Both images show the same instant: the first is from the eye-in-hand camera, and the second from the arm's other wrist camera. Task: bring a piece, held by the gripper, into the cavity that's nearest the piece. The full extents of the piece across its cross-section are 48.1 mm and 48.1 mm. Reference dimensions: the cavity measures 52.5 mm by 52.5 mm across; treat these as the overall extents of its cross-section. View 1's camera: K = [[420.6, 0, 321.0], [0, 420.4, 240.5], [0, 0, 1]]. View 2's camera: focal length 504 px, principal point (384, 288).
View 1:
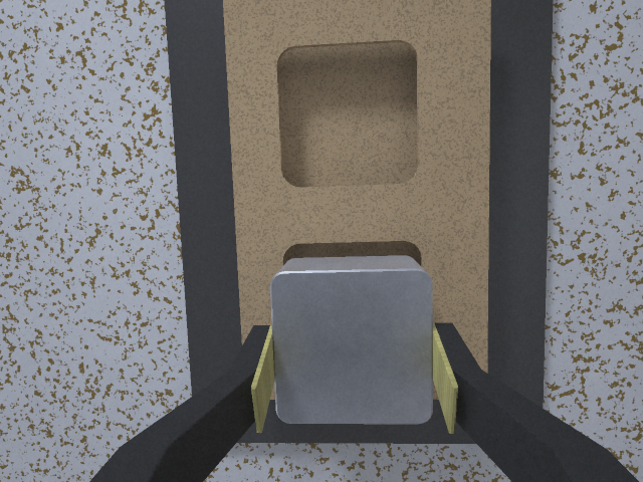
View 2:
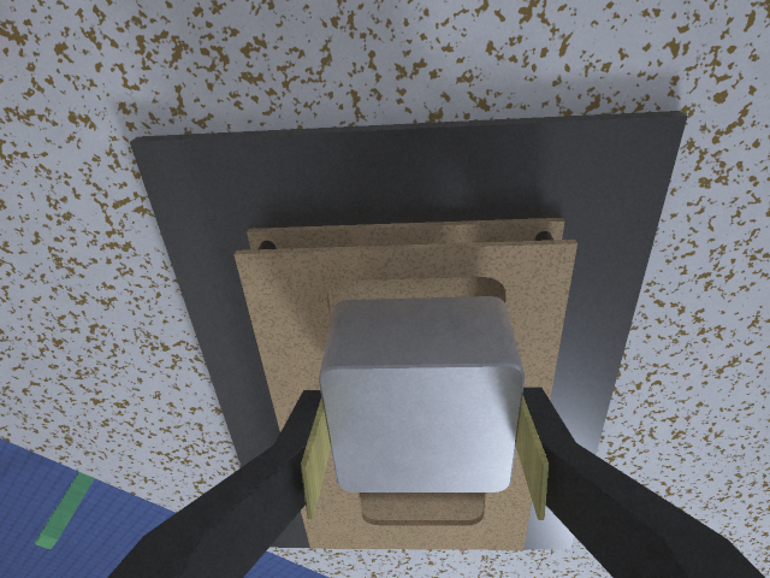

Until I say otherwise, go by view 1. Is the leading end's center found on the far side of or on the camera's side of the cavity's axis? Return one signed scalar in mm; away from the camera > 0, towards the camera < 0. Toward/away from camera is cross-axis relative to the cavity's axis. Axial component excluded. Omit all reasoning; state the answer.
1.9
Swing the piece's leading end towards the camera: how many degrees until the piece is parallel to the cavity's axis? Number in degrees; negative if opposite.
0
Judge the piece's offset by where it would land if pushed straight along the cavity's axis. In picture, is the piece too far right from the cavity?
No
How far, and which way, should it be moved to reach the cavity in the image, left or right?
0.8 mm right
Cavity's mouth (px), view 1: (352, 310)
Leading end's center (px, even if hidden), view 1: (351, 321)
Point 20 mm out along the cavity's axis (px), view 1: (353, 326)
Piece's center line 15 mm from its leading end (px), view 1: (351, 335)
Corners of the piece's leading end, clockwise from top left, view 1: (284, 259), (415, 256), (417, 382), (290, 383)
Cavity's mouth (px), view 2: (417, 348)
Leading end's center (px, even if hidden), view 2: (419, 362)
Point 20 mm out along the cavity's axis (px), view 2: (418, 395)
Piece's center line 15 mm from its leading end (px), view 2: (420, 399)
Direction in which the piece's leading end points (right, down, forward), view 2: [0.04, -0.56, 0.83]
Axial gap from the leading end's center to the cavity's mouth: 8.6 mm
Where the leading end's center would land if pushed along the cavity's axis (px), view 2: (419, 344)
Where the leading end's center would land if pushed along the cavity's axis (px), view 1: (351, 314)
